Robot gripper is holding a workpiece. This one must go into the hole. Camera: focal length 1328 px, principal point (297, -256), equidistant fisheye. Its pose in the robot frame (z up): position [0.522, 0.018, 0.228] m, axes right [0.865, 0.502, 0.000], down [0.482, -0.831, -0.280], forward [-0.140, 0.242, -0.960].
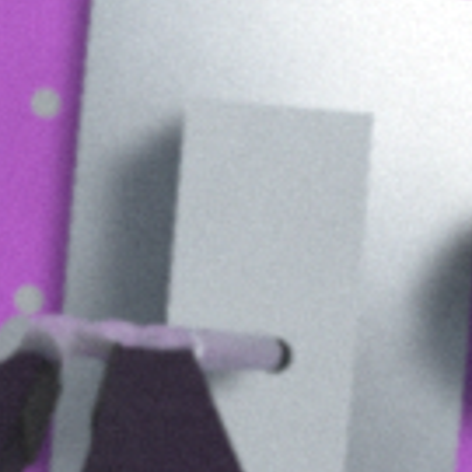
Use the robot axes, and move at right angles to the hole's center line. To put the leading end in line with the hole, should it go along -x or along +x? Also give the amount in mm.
2 mm +x
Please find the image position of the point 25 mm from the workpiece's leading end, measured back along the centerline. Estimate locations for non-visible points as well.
(199, 350)
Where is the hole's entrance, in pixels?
(273, 355)
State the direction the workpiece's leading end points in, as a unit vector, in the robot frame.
[0.31, -0.02, -0.95]
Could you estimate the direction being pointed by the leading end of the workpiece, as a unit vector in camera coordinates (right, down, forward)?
[0.26, 0.43, 0.86]
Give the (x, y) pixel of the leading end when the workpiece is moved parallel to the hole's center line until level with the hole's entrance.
(266, 337)
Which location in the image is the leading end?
(264, 352)
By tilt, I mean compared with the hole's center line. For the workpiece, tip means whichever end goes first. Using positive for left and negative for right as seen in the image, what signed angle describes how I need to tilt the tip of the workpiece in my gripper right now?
15°
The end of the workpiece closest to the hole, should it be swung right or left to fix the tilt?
It should be swung left.
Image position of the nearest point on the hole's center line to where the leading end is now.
(271, 371)
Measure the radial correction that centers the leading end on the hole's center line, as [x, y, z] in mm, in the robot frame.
[2.1, -1.8, 0.0]
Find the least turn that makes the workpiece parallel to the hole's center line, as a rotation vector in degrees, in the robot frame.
[1, 18, 0]
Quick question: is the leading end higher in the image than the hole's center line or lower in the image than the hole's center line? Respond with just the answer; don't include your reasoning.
higher
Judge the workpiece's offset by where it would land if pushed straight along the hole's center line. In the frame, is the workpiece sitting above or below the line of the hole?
Above
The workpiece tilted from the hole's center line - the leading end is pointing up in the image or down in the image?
down
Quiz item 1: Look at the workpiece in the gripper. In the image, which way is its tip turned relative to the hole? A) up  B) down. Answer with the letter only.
B
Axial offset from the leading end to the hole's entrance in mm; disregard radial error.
Can't tell exactly when looking along the axis: roughly 4 to 24 mm. A side view would help.
